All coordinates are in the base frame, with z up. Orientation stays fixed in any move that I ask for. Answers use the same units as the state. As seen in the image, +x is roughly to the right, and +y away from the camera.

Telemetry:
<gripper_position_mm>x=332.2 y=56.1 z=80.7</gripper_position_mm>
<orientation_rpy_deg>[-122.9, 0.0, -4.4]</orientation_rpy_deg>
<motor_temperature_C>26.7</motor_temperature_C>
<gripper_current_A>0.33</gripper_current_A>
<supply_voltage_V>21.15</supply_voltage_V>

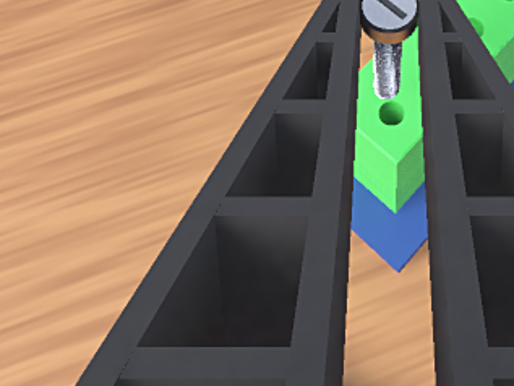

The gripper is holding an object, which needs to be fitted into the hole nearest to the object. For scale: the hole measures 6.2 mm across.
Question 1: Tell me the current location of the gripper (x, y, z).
x=332.2 y=56.1 z=80.7

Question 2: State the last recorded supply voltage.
21.15 V

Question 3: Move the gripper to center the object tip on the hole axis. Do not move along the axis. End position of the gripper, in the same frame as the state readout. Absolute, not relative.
x=333.3 y=55.5 z=80.7
